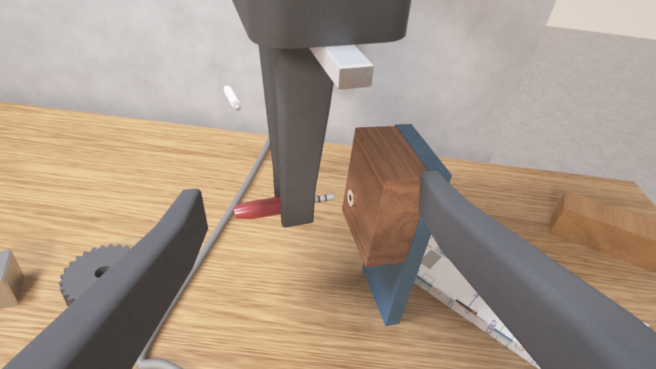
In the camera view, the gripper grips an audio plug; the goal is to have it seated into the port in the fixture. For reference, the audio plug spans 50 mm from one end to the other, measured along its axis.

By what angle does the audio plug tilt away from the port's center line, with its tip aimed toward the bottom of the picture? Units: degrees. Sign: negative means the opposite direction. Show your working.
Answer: Tip at (333, 196)
30 mm back along its center line: (275, 206)
If it were straight, that would be at (275, 201)
The difference has a component of 4.7 px toward the bottom of the picture
At about 2.05 px/mm, that's 4.7 / 2.05 = 2.3 mm
Its tail end leans asin(2.3 / 30) = 4° that way, so its tip points toward the top of the picture
Answer: -4
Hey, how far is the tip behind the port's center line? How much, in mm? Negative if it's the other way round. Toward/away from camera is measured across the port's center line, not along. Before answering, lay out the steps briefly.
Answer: Tip at (333, 196), port at (350, 197)
Gap along the axis ≈ 8.5 mm
Pushed straight in, it lands at (349, 195)
Its miss has a component of 0.3 px away from the viewer
Scale that way ≈ 0.6 px/mm
Offset = 0.3 / 0.6 = 0.5 mm
Answer: 0.5
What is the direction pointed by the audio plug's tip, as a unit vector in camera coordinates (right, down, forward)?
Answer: [0.95, -0.15, 0.26]
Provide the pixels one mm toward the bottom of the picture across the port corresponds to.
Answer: 2.0
